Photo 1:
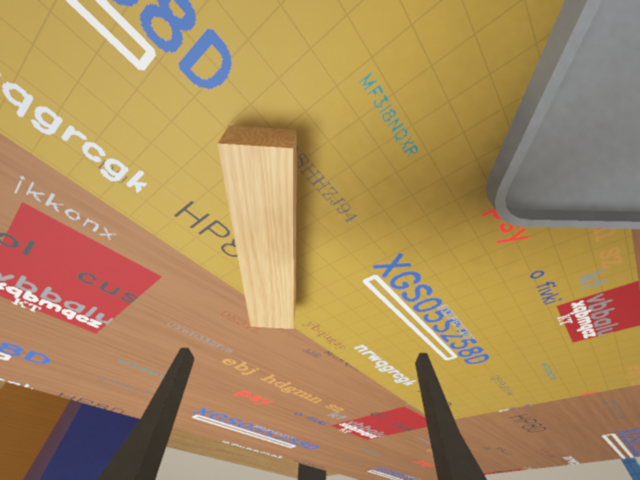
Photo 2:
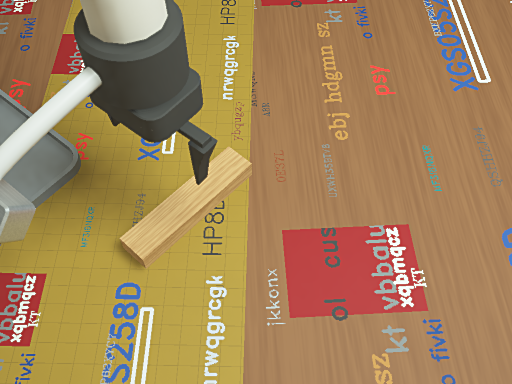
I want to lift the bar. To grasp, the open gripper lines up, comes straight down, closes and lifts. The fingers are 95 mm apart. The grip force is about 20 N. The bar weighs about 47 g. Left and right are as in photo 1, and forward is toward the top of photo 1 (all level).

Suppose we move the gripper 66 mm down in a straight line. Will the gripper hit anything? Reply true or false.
false
